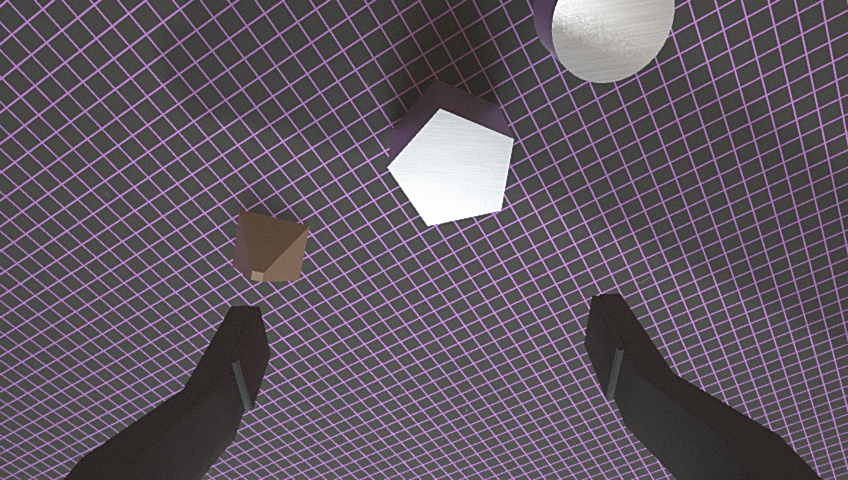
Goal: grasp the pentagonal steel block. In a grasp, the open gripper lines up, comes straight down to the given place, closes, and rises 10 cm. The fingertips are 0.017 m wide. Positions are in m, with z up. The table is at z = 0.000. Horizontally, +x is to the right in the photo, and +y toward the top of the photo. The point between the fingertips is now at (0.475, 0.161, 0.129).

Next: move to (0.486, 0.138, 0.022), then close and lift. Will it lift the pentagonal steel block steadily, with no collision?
No.

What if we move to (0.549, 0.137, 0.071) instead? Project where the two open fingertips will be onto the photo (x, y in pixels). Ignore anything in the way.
(503, 276) and (725, 269)
